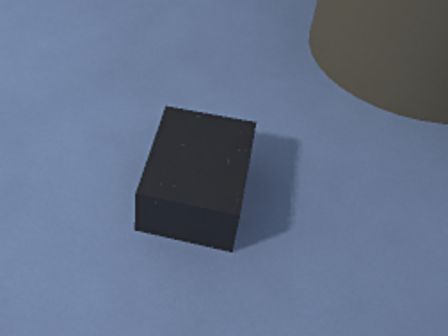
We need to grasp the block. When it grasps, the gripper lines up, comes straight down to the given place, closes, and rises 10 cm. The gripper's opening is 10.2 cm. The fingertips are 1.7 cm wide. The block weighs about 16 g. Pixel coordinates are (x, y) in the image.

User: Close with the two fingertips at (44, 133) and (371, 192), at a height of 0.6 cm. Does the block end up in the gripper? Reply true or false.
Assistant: true
